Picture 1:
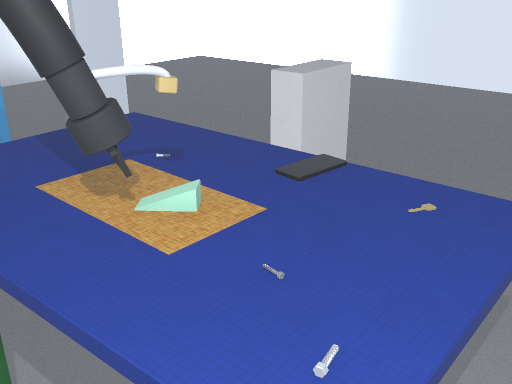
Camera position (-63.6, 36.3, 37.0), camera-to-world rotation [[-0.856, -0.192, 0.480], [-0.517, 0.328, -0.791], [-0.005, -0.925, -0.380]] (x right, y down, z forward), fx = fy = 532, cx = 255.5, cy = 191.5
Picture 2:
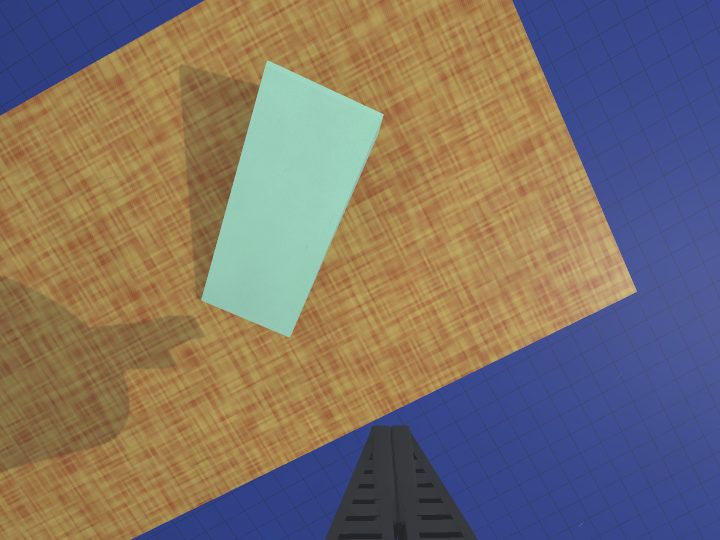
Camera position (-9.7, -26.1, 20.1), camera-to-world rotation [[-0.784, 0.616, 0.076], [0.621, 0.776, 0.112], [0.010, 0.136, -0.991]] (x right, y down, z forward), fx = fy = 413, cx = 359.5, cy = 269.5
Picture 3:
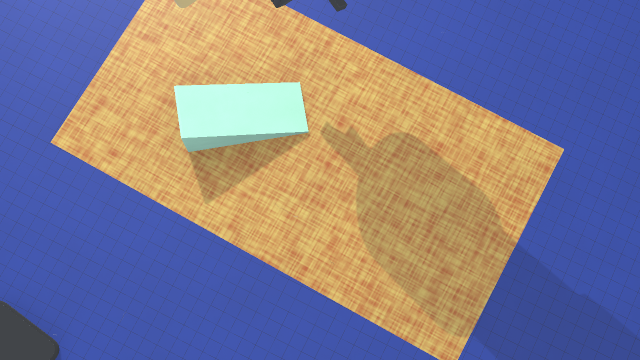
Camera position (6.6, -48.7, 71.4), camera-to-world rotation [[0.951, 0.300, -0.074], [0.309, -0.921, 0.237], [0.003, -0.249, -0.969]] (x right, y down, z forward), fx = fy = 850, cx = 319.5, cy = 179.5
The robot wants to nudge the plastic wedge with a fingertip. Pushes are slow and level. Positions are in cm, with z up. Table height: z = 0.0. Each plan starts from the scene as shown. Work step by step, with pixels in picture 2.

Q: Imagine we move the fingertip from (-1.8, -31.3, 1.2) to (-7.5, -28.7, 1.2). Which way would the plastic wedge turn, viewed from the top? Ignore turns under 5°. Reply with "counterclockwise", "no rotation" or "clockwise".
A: Center of mass: (296, 187)
Path: (147, 231) to (280, 198)
Looking along the push, its line passes 0.3 cm right of the center of mass.
The fingertip meets that side 38° from head-on, so it slides along it, and the force ends up right of the center of mass.
That turns it counterclockwise.
Answer: counterclockwise

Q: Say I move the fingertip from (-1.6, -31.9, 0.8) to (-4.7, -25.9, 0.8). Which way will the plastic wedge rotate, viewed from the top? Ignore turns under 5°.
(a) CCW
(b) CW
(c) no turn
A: Center of mass: (296, 187)
Path: (139, 224) to (275, 282)
Looking along the push, its line passes 4.5 cm right of the center of mass.
Pushing on the right turns it counterclockwise.
Answer: a

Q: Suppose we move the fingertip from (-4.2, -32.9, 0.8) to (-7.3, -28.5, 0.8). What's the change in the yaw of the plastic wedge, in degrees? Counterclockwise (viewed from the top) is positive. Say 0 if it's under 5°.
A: Center of mass: (296, 187)
Path: (166, 171) to (282, 203)
Looking along the push, its line passes 0.9 cm right of the center of mass.
Pushing on the right turns it counterclockwise.
Answer: 32

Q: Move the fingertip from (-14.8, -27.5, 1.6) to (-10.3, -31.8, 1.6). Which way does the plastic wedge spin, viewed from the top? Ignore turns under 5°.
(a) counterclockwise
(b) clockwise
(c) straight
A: Center of mass: (296, 187)
Path: (427, 113) to (283, 99)
Looking along the push, its line passes 3.6 cm right of the center of mass.
Pushing on the right turns it counterclockwise.
Answer: a

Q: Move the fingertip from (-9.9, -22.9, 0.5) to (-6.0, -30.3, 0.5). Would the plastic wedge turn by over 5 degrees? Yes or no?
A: Center of mass: (296, 187)
Path: (399, 263) to (237, 191)
Looking along the push, its line passes 1.3 cm left of the center of mass.
Pushing on the left turns it clockwise.
Answer: Yes

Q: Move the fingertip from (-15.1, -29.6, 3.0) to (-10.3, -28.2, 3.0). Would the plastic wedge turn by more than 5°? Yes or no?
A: Center of mass: (296, 187)
Path: (406, 55) to (334, 164)
Looking along the push, its line passes 1.0 cm left of the center of mass.
Pushing on the left turns it clockwise.
Answer: Yes
